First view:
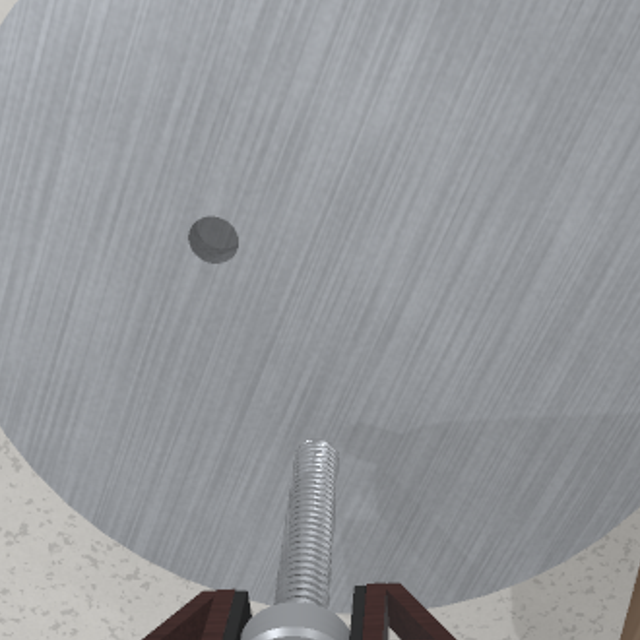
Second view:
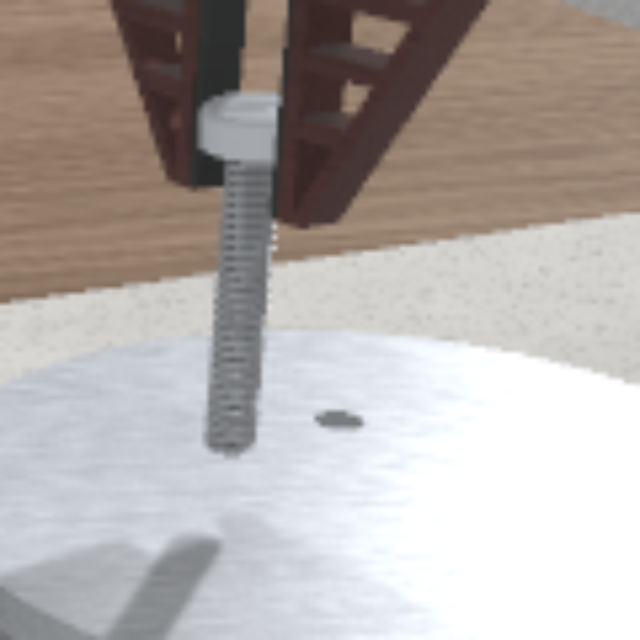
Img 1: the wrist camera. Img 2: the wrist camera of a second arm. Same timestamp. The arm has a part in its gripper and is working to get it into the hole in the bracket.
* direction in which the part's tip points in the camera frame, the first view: [-0.04, -0.49, 0.87]
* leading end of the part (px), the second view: [229, 444]
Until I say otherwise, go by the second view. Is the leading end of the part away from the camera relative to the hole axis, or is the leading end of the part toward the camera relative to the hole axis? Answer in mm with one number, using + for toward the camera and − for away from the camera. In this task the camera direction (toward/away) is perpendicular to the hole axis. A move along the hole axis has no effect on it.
27
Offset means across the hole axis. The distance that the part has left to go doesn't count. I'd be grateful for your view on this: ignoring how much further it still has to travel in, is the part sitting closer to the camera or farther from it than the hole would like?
closer
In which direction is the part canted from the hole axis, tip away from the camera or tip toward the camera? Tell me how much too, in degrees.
away, 2 degrees
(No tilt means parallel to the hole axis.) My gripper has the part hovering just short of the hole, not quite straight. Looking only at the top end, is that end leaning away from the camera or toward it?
Toward the camera.
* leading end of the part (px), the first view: [316, 456]
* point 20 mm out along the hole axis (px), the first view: [179, 306]
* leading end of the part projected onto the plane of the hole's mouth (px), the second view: [224, 501]
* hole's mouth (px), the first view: [213, 240]
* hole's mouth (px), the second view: [339, 420]
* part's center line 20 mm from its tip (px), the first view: [306, 556]
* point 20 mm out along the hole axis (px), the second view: [357, 263]
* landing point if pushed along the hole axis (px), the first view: [321, 428]
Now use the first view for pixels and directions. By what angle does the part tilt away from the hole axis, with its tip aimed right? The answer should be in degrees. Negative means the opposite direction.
-2
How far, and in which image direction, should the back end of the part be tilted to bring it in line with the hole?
2° to the left
